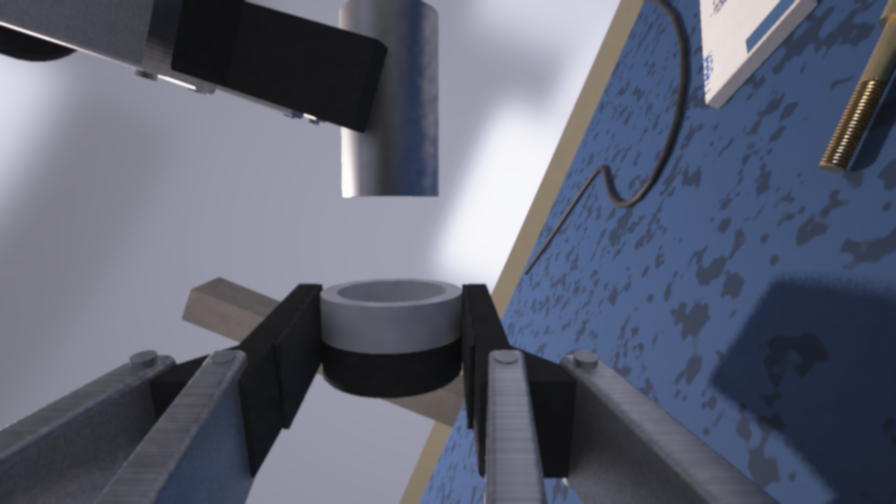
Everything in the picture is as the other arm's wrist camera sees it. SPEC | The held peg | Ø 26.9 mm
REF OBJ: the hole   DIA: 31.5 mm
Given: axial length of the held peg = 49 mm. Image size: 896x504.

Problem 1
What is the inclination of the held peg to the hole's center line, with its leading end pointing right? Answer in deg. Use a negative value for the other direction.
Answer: 0

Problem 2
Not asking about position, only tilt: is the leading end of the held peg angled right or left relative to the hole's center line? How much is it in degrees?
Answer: 0°
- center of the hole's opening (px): (392, 290)
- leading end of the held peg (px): (391, 196)
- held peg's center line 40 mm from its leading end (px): (390, 50)
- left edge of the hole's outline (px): (337, 291)
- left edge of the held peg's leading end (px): (343, 196)
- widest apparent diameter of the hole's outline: 109 px
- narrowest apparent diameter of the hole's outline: 22 px
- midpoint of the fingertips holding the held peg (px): (397, 102)
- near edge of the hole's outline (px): (392, 302)
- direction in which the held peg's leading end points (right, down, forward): [0.00, 1.00, 0.09]
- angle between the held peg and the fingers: 71°
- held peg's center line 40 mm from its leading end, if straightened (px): (389, 50)
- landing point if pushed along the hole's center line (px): (392, 290)
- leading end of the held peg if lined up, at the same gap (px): (391, 196)
